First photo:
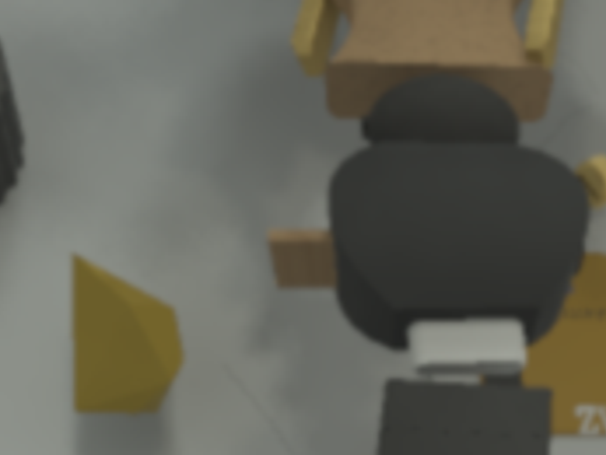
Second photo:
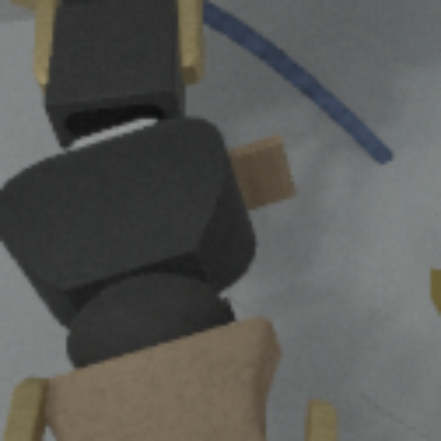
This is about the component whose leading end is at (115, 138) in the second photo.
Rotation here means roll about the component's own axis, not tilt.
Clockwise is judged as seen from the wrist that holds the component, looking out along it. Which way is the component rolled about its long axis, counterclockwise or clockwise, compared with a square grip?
Counterclockwise
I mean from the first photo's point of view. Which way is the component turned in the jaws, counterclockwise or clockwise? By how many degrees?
Clockwise, 17°
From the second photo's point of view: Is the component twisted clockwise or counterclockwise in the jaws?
Counterclockwise
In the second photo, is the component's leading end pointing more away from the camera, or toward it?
Away
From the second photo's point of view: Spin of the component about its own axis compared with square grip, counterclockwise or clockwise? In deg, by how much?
Counterclockwise, 17°
